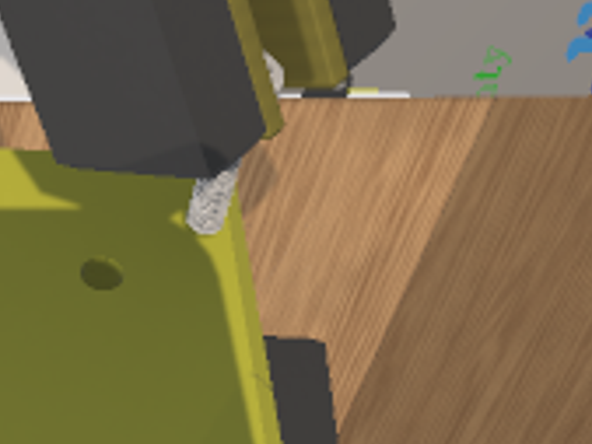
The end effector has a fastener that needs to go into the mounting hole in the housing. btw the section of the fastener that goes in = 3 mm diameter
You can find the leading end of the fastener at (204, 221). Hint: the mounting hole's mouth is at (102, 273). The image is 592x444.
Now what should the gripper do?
Move the fastener 7.1 mm left and 6.6 mm toward the camera. Then slide it straight in.
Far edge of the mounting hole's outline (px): (105, 257)
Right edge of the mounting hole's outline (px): (123, 277)
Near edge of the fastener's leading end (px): (202, 234)
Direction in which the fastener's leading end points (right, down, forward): [-0.05, 0.67, 0.74]
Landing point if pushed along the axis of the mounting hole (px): (203, 229)
